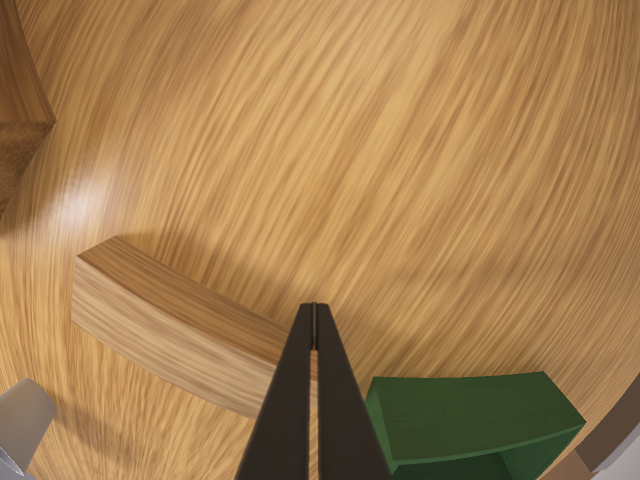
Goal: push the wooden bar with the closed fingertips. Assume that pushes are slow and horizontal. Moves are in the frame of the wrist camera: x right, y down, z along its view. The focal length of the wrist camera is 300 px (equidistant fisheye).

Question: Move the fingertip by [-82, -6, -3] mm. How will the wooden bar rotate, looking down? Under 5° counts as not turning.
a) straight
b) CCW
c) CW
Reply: b
